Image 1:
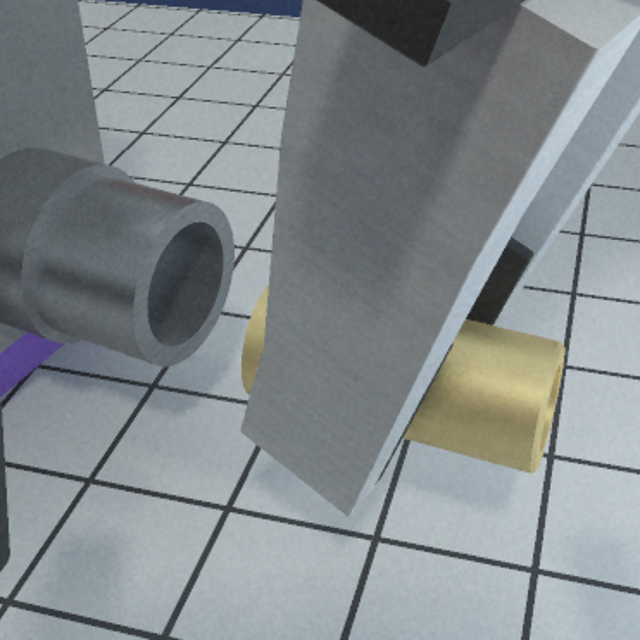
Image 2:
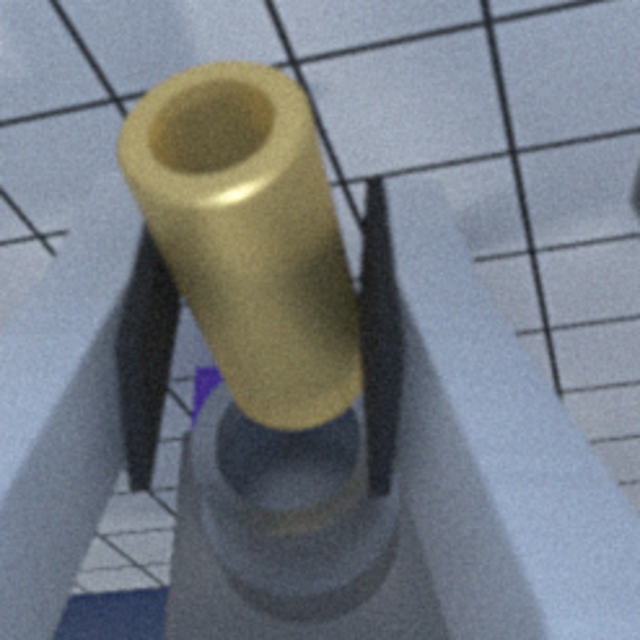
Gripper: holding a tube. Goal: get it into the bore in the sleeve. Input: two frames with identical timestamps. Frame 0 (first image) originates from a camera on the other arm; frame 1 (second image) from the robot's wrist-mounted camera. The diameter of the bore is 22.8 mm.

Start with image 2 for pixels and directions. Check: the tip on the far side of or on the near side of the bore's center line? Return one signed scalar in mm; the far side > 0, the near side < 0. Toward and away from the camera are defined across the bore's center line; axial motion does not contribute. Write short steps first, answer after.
Image 2: tip at (298, 362), bore at (287, 439)
Image 1: tip at (269, 336), bore at (187, 284)
Let g be the gap along the axis, d the offset away from image 2's camera, and s the offset to the right in image 2
s ≈ 3.8 mm
In image 2 it looks 10.2 mm out along the axis: 0.44 g + 0.9 d - 0.02 s = 10.2
In image 1 it looks 15.7 mm out along the axis: 0.85 g + 0.41 d - 0.32 s = 15.7
Solving: g = 18.8 mm, d = 2.2 mm
=> 2.2

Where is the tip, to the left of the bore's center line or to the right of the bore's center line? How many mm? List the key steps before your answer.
Tip at (298, 362), bore at (287, 439)
Gap along the axis ≈ 18.7 mm
Pushed straight in, it lands at (308, 421)
Its miss has a component of 24.1 px right
Scale that way ≈ 6.43 px/mm
Offset = 24.1 / 6.43 = 3.7 mm
=> right, 3.7 mm

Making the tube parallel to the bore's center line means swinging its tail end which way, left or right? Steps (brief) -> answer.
Tip at (298, 362)
30 mm back along its center line: (250, 232)
If it were straight, that would be at (276, 235)
The difference has a component of 24.9 px left
At about 8.49 px/mm, that's 24.9 / 8.49 = 2.9 mm
Its tail end leans asin(2.9 / 30) = 6° that way, so its tip points right
=> right

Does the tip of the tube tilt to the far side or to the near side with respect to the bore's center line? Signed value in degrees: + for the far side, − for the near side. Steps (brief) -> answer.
If it were straight, the tube would be seen about 30° from end-on
It's seen about 33° from end-on
Its tail end leans 33 - 30 = 3° to the far side, so its tip points to the near side
=> -3

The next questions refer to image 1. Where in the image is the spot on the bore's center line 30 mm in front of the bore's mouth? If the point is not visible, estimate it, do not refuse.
(336, 329)

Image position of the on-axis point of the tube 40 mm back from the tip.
(498, 395)

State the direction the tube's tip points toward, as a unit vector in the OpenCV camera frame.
[-0.94, -0.20, 0.29]

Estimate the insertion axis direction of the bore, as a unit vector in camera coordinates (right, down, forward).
[-0.89, -0.23, 0.38]

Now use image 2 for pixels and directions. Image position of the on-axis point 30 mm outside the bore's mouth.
(266, 340)

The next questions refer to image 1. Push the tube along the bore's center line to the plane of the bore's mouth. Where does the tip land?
(178, 307)

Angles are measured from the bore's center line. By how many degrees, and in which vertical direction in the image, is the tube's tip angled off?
3° down

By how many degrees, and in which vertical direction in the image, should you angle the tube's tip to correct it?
3° up
